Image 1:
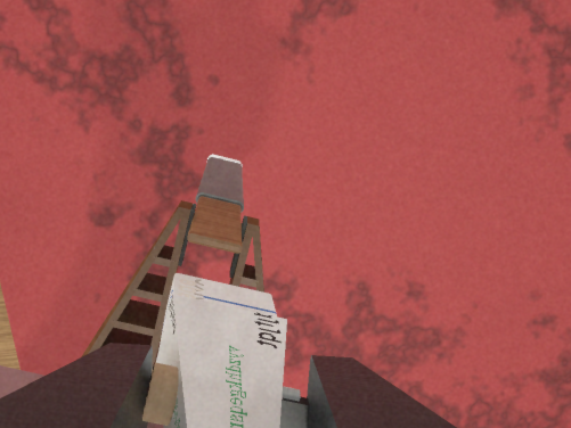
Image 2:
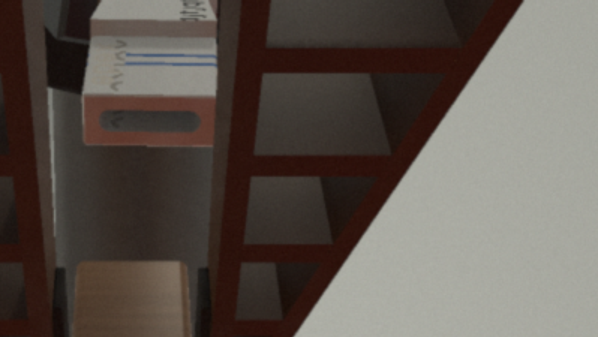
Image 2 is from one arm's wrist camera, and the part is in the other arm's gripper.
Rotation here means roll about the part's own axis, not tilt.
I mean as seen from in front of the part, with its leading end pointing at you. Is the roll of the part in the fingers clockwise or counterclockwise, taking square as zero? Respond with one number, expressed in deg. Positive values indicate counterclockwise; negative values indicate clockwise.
+10.6
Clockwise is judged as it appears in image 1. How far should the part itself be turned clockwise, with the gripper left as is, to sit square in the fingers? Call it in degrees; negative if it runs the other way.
-10.6
